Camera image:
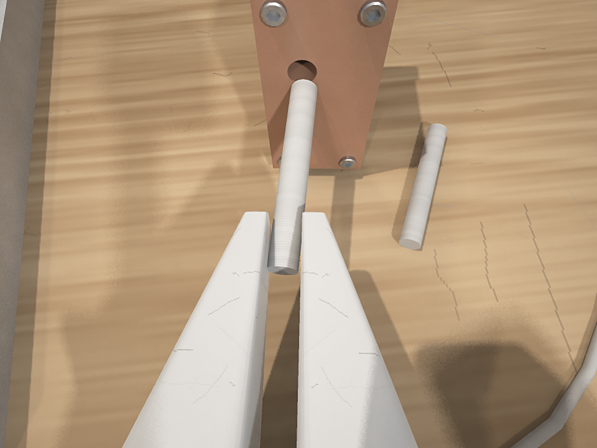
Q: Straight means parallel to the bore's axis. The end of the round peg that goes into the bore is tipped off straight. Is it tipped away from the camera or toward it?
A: toward

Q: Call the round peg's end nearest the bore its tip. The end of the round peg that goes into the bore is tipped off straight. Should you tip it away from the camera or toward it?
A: away

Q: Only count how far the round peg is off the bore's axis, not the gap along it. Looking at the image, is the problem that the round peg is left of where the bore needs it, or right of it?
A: It's right of it.

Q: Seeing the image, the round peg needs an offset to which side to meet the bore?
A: The left

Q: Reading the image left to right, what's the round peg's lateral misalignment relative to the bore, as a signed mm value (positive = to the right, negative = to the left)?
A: +0.7 mm

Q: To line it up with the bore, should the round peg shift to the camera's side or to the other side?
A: the camera's side

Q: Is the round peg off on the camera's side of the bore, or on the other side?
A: the other side

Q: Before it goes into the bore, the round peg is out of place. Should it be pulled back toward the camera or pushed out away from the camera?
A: Pulled back

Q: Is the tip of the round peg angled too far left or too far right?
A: Too far right
